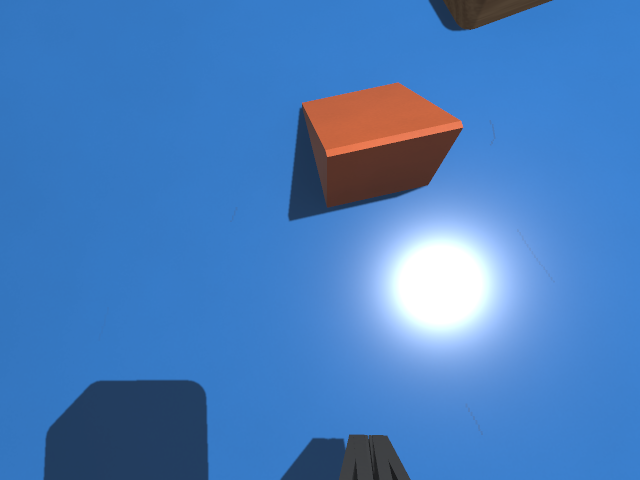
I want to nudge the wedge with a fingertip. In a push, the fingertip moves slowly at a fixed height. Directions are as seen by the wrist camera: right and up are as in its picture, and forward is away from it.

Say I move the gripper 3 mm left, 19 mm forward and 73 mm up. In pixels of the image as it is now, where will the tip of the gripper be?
(349, 150)

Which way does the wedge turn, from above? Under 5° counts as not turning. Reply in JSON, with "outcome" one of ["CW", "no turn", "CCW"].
{"outcome": "CW"}
